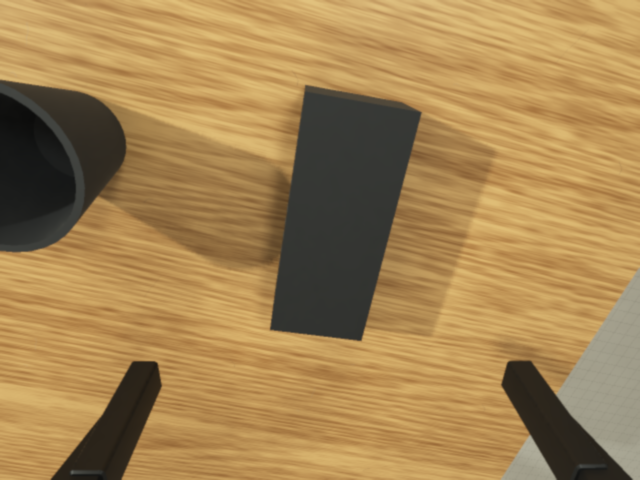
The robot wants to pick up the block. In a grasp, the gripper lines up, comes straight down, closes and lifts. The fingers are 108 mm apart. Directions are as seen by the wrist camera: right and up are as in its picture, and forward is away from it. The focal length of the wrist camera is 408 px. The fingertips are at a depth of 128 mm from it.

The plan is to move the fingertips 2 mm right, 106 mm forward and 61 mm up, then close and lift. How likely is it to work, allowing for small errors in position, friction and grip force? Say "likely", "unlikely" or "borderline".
likely

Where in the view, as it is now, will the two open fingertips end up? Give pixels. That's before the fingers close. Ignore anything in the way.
(237, 205) and (425, 207)

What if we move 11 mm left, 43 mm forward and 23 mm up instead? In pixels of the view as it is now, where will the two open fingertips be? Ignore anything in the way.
(174, 284) and (432, 286)

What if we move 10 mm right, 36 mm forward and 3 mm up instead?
(220, 337) and (487, 337)

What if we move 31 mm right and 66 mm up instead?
(260, 160) and (600, 166)

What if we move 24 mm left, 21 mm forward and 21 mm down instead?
(115, 413) and (412, 411)

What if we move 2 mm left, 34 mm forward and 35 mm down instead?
(187, 434) and (459, 432)

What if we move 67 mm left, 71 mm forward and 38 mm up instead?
(80, 247) and (303, 249)

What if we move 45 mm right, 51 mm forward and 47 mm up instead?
(309, 228) and (553, 230)

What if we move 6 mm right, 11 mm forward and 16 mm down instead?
(189, 410) and (505, 408)
